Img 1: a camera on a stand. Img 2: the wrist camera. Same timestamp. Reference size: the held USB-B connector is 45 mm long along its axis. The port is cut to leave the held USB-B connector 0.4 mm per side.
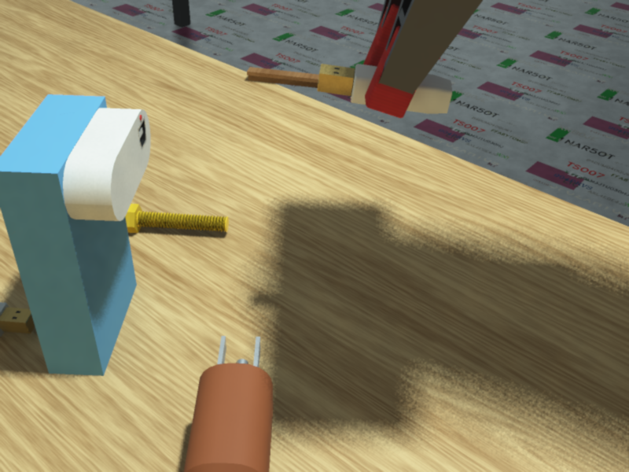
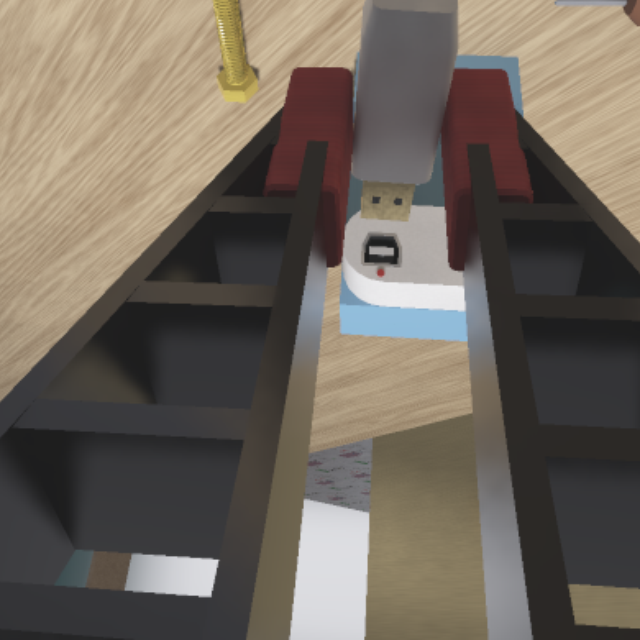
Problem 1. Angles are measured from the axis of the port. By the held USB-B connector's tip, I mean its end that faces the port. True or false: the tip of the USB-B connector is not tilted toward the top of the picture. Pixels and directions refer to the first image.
False
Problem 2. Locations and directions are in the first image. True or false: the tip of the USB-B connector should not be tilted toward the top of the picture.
True
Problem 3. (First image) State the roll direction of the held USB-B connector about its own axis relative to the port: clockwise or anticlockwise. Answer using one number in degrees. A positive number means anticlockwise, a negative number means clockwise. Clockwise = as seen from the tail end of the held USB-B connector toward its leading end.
0.5
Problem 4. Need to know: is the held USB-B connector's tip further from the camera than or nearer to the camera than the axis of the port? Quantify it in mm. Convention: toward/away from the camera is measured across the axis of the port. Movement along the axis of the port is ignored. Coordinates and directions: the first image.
10.8 mm nearer
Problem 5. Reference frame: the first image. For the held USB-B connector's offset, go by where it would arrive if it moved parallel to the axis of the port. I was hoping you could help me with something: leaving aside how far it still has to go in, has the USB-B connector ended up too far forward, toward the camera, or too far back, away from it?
forward
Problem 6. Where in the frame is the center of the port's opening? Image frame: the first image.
(142, 134)
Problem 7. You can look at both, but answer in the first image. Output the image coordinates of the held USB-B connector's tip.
(318, 78)
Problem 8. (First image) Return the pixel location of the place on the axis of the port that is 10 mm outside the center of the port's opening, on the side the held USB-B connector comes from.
(169, 135)
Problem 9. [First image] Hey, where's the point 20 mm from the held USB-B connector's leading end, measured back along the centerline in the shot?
(376, 86)
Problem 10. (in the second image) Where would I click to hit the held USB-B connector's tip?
(384, 203)
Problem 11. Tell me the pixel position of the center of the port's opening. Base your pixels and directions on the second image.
(381, 249)
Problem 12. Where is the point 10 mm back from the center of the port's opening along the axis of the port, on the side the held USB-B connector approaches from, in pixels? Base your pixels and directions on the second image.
(382, 230)
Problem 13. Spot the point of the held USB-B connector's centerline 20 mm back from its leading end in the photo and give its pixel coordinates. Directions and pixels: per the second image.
(395, 124)
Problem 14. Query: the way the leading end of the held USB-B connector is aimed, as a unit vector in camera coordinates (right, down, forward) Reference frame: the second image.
[-0.03, 0.64, 0.77]
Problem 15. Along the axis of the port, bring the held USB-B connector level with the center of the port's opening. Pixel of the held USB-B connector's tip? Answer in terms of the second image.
(377, 340)
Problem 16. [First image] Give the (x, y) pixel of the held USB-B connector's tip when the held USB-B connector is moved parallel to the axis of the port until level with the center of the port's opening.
(134, 71)
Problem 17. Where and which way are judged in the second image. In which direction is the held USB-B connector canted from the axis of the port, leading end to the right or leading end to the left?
Left
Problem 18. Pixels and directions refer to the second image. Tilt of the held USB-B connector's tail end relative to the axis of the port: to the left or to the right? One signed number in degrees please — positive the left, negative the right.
-2.9
